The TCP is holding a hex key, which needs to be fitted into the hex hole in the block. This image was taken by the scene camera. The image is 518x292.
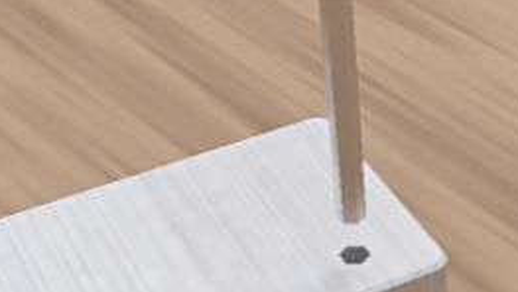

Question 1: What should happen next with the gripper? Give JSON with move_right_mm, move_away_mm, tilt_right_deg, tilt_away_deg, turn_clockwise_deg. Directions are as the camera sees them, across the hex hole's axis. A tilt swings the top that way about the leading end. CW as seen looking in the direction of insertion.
{"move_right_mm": 0.1, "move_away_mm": 0.0, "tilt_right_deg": 0, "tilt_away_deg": 0, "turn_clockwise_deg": 0}
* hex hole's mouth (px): (354, 254)
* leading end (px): (351, 217)
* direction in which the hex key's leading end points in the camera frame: [0.03, 0.77, 0.64]
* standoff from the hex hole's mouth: 6.9 mm
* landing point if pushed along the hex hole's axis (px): (354, 254)
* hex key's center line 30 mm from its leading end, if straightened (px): (338, 36)
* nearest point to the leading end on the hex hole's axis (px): (352, 217)
